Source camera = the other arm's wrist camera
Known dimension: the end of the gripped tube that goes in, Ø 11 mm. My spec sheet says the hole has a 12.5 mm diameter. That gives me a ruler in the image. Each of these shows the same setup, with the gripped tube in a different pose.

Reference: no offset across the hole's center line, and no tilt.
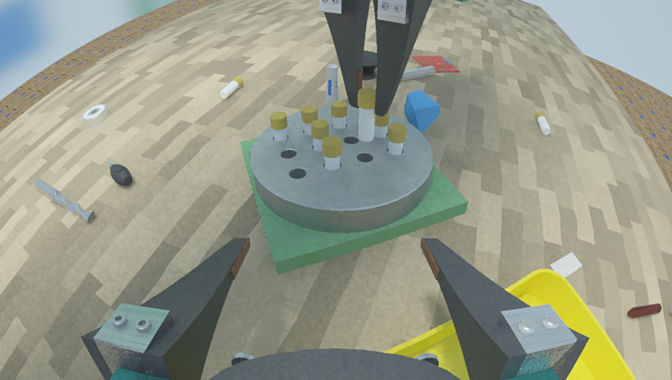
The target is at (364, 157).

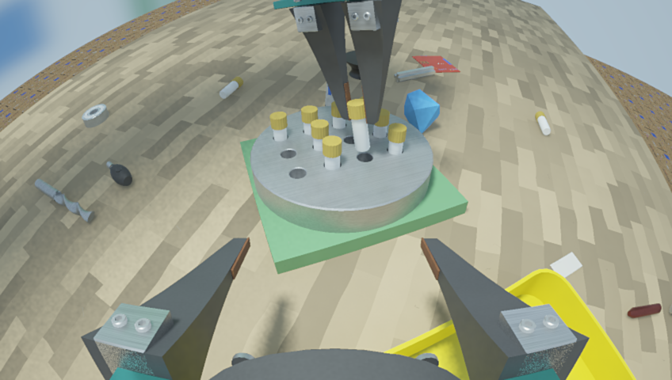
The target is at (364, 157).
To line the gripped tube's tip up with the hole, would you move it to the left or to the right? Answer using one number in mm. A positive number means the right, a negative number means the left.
+2.0
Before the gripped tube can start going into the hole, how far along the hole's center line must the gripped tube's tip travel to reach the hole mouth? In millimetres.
8.3 mm

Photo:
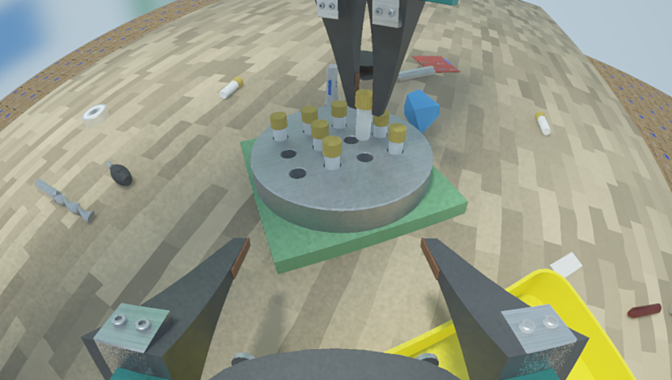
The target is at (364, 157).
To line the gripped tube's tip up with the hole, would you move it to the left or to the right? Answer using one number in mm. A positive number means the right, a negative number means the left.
+2.6
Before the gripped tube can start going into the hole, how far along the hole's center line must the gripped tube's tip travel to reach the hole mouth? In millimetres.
11.9 mm

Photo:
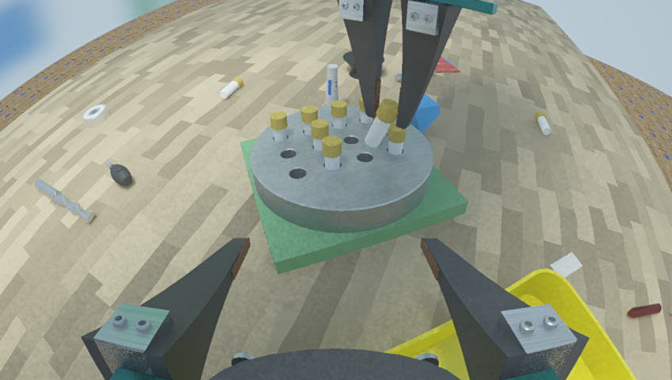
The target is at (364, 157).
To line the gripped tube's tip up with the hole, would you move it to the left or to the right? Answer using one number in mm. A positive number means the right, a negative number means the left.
-4.3
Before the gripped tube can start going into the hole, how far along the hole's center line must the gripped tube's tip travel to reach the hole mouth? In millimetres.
15.1 mm
